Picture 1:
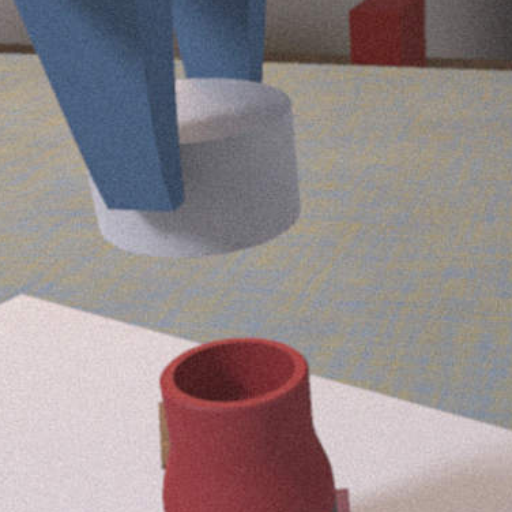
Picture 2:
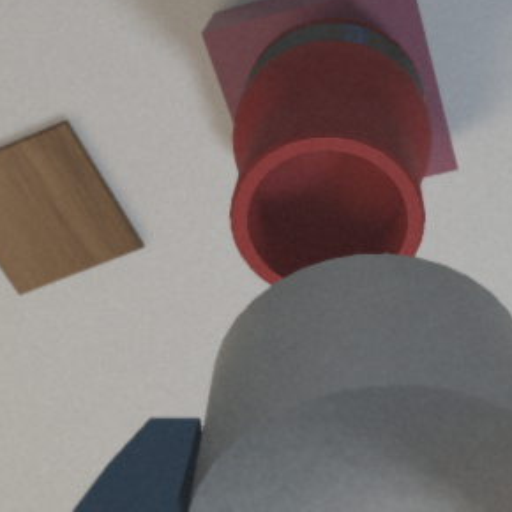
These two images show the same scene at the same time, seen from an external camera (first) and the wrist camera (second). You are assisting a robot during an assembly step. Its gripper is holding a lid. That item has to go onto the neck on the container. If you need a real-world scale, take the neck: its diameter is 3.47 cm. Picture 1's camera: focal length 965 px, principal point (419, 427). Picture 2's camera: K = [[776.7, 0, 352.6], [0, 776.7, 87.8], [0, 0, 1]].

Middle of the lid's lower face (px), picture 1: (201, 215)
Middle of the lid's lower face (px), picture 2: (372, 388)
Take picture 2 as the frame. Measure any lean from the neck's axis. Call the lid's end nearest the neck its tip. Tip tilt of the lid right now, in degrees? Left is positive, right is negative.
+3°
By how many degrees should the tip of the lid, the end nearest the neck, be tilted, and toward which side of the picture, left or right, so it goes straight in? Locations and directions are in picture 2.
3° to the right
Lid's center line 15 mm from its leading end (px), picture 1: (191, 143)
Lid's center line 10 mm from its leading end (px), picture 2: (378, 450)
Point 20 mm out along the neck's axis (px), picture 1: (224, 292)
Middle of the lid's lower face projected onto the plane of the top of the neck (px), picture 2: (367, 222)
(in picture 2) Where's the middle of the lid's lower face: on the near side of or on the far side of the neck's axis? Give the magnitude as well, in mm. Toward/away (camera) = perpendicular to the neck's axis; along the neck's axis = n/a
Near side, 0.1 mm
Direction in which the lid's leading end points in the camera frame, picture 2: [-0.04, -0.36, 0.93]
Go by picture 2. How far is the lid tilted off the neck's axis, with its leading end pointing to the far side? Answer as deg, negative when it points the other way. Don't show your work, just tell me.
0
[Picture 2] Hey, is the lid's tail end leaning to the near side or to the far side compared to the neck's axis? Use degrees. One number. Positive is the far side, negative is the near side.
0
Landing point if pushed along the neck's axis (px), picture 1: (224, 385)
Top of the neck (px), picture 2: (327, 222)
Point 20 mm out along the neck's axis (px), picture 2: (323, 291)
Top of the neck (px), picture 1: (234, 370)
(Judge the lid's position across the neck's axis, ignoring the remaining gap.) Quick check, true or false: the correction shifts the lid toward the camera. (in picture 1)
False
